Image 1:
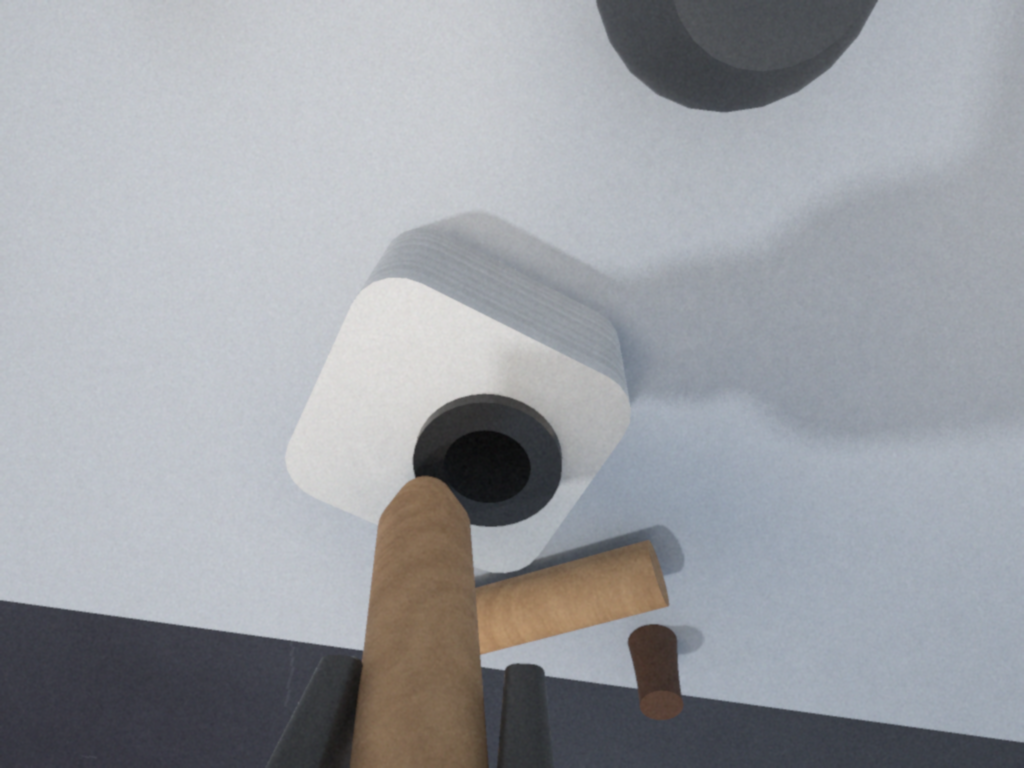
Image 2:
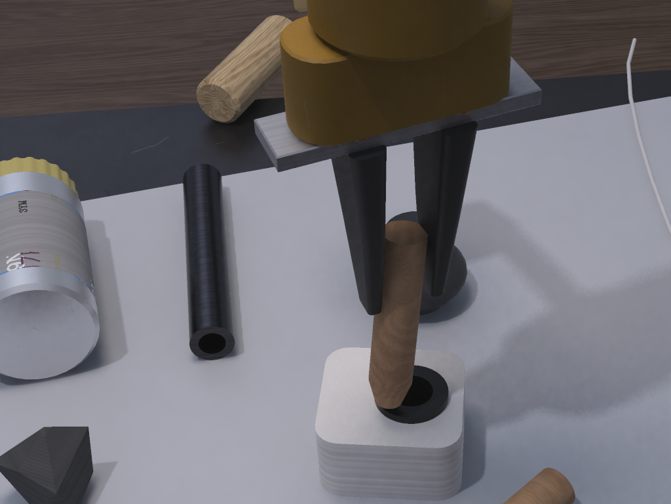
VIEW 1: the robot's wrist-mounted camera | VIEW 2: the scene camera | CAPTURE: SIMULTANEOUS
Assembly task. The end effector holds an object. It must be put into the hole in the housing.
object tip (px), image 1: (424, 499)
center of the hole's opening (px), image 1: (487, 467)
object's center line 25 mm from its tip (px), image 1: (423, 587)
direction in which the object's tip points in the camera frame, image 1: [-0.10, -0.41, 0.91]
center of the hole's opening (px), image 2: (411, 390)
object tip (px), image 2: (388, 400)
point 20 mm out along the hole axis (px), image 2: (410, 351)
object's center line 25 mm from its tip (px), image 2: (393, 345)
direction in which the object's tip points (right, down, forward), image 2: [-0.06, 0.85, 0.53]
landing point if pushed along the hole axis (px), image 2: (388, 408)
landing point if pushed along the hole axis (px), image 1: (428, 486)
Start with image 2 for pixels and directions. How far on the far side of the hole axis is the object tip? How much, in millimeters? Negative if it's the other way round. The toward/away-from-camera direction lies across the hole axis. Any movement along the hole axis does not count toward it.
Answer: -9
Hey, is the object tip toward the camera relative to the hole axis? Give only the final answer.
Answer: yes
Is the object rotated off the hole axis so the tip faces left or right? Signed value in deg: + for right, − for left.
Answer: -6
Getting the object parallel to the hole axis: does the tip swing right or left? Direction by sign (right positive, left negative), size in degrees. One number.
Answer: 6
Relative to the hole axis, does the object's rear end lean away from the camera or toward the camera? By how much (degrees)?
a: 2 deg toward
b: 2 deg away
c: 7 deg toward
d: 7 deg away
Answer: d
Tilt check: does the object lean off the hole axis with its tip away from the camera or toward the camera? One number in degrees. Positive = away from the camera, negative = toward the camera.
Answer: -7
